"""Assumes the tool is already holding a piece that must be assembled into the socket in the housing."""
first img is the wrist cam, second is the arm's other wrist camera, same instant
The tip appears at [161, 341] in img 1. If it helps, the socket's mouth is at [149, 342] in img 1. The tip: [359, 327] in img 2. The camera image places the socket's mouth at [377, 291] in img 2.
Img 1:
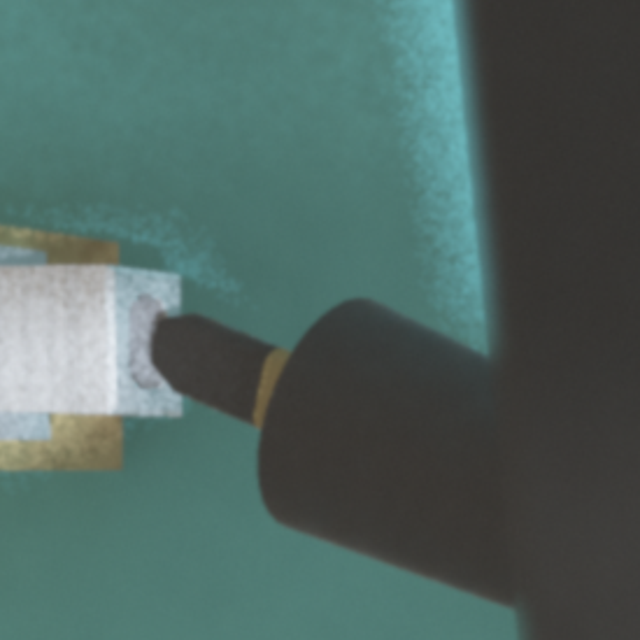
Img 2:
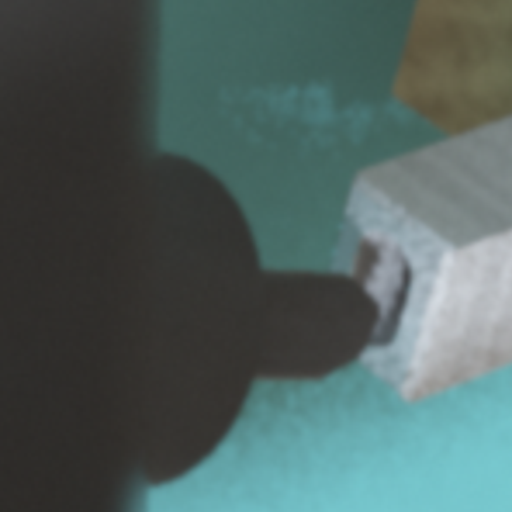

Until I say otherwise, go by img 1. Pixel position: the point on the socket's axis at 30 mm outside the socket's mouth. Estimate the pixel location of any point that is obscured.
[523, 344]

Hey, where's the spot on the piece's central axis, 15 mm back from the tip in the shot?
[347, 421]

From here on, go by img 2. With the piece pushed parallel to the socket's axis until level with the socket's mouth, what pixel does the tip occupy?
[403, 311]

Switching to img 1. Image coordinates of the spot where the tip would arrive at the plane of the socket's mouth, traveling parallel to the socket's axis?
[129, 341]

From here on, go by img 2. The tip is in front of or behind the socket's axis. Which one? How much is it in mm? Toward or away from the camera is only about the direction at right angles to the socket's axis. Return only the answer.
in front, 1.2 mm

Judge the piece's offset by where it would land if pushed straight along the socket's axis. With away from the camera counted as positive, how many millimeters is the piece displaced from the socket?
-1.2 mm

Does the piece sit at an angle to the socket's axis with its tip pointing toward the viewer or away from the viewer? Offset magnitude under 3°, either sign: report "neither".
away

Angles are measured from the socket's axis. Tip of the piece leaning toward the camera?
No

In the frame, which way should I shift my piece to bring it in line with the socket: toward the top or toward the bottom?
top

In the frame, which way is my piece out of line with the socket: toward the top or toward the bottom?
bottom

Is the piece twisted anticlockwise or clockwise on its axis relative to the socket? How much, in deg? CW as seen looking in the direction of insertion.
anticlockwise, 7.1°

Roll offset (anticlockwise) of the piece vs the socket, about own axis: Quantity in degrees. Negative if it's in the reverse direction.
7.1

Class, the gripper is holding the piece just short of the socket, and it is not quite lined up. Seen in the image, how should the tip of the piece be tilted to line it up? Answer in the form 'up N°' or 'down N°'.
up 16.6°

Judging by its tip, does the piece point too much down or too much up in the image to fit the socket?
down
